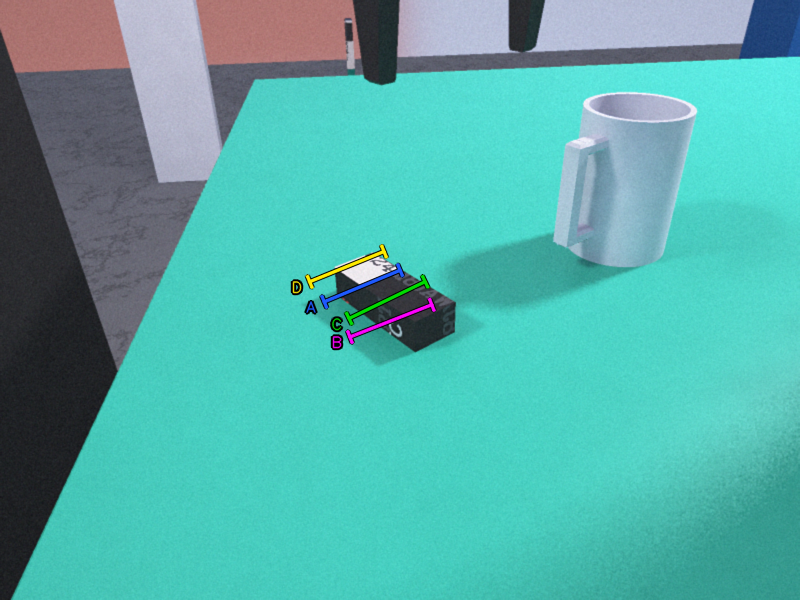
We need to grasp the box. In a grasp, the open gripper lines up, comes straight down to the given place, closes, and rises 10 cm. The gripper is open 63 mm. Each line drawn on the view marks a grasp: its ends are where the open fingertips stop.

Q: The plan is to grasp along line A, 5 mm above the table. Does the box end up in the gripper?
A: Yes.
